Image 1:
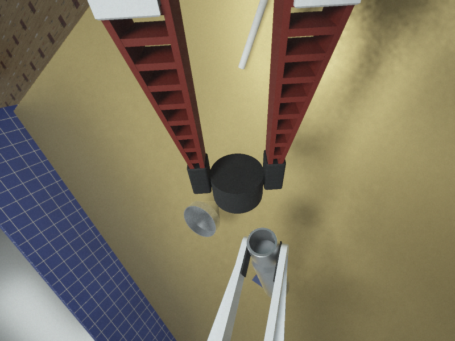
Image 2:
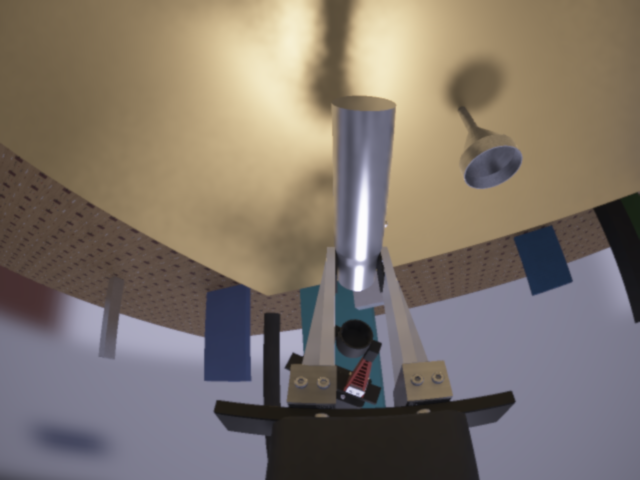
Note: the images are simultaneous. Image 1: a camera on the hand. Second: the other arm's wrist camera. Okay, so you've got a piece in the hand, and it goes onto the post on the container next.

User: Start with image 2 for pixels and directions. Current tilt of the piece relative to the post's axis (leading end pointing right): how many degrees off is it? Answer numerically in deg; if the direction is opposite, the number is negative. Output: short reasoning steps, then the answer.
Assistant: Leading end at (356, 333)
10 mm back along its center line: (353, 339)
If it were straight, that would be at (355, 340)
The difference has a component of 2.1 px left
At about 1.22 px/mm, that's 2.1 / 1.22 = 1.7 mm
Its tail end leans asin(1.7 / 10) = 10° that way, so its leading end points right
=> +10
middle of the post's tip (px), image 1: (261, 241)
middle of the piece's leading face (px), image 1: (237, 192)
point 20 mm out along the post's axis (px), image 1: (257, 228)
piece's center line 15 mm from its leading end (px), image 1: (236, 175)
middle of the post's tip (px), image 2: (356, 276)
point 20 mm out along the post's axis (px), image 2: (354, 296)
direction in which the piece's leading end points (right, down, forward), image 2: [0.13, -0.72, -0.68]
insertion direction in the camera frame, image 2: [-0.04, -0.77, -0.64]
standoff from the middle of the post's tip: 64.9 mm
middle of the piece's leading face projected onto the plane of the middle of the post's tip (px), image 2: (362, 279)
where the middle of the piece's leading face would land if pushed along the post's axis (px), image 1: (256, 243)
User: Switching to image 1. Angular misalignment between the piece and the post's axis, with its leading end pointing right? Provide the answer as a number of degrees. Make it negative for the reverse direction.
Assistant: -10
